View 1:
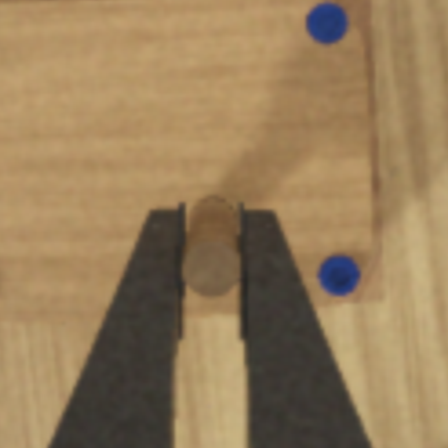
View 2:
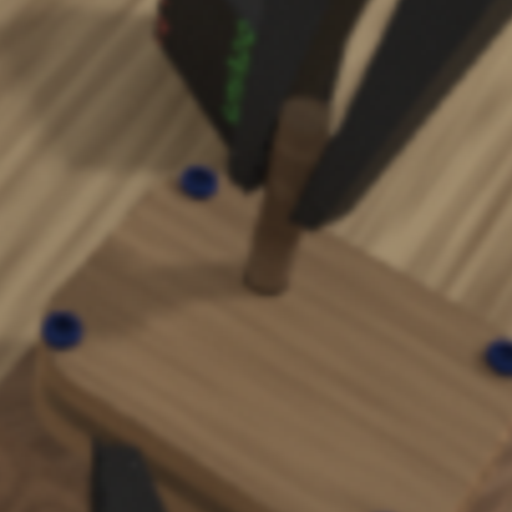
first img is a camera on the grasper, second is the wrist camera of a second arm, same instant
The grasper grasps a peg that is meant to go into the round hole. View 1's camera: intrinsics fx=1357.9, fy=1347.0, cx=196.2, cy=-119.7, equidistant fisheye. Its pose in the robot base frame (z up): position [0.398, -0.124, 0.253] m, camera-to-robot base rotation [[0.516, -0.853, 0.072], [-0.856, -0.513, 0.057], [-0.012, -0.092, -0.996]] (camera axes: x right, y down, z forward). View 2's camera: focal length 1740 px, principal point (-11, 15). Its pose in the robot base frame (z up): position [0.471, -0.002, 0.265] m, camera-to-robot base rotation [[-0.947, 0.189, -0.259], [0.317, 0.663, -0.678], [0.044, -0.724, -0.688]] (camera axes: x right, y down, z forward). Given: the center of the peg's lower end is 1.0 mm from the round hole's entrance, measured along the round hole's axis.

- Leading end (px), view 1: (212, 222)
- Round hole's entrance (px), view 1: (212, 221)
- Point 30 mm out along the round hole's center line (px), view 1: (212, 259)
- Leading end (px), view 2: (267, 273)
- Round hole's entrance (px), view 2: (266, 277)
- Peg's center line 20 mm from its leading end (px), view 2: (289, 187)
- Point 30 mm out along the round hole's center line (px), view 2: (298, 145)
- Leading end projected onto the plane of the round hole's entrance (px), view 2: (266, 277)
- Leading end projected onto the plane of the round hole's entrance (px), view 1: (212, 221)

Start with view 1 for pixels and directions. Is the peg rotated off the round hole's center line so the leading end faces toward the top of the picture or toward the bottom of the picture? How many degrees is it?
0°

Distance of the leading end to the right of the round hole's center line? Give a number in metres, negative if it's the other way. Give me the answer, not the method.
-0.0001
